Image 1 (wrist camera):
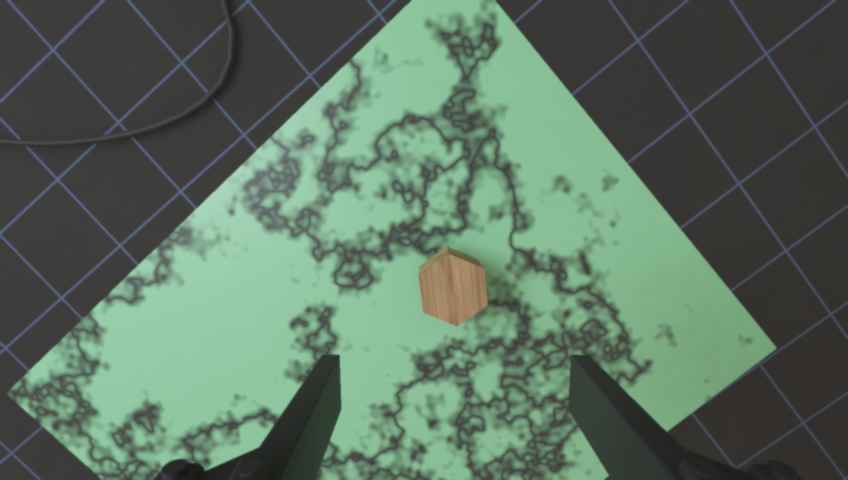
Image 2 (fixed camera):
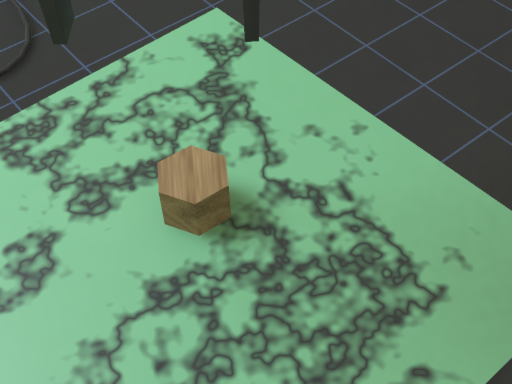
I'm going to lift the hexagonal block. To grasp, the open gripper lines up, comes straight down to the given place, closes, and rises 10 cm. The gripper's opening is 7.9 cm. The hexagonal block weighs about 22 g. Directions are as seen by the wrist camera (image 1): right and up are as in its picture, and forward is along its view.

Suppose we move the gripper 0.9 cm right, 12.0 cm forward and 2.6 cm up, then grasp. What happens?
It's held firmly, and lifts cleanly.

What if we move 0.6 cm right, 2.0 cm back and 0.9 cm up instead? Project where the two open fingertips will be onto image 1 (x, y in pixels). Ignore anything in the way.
(347, 374) and (614, 375)

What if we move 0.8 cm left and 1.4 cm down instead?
(317, 422) and (545, 422)
